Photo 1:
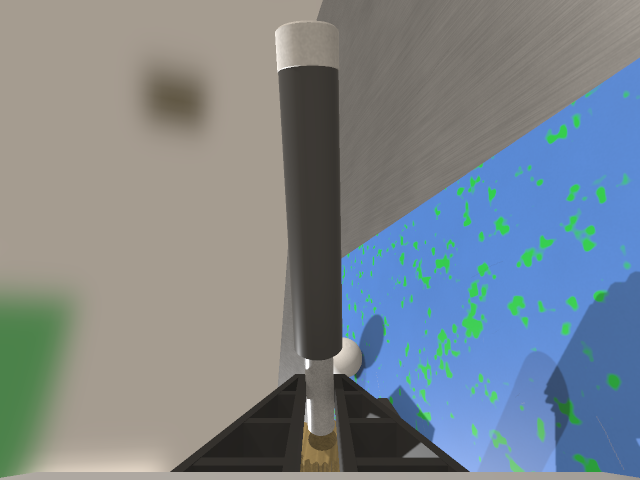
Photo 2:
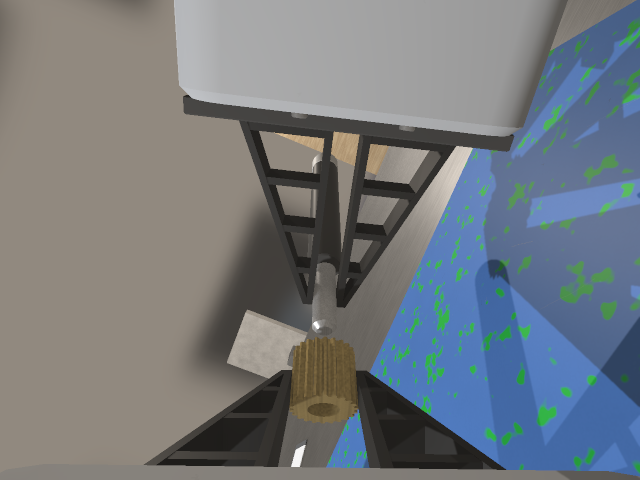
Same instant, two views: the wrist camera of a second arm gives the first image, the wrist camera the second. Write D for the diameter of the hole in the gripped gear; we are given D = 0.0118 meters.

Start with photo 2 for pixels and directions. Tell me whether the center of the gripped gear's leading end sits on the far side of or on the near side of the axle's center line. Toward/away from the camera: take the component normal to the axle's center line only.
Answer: far side

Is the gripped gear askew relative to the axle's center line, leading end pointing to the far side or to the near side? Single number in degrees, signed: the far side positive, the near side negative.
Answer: 0

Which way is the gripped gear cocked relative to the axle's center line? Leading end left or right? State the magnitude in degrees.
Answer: 0°

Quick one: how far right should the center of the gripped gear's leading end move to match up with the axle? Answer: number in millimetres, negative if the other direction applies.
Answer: 0.1
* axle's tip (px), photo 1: [321, 429]
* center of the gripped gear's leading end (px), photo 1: [322, 438]
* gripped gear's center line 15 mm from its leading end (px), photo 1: [323, 467]
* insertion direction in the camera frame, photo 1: [-0.03, -0.96, -0.27]
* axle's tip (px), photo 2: [324, 331]
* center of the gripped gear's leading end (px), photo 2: [324, 353]
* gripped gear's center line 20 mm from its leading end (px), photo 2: [323, 404]
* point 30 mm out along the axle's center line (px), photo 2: [324, 404]
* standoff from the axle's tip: 8.2 mm
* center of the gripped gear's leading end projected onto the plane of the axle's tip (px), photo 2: [324, 335]
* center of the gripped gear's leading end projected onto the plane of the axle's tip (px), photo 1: [322, 421]
